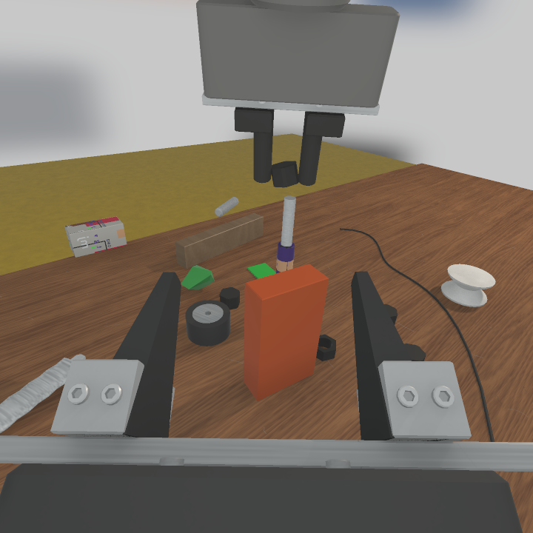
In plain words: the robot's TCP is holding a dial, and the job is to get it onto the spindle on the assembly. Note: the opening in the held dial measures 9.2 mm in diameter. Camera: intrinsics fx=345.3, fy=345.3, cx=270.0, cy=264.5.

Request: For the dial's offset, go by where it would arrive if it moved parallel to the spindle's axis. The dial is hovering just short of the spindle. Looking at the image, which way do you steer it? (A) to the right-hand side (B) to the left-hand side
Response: A
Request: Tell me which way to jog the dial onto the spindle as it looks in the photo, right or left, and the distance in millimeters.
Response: Right, 3.6 millimeters
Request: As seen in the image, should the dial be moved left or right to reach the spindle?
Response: Right
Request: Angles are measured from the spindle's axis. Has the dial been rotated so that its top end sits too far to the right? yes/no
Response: no
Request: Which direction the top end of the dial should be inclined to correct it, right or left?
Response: It should be inclined to the right.
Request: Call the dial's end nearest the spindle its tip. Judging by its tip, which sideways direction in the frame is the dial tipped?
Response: Right
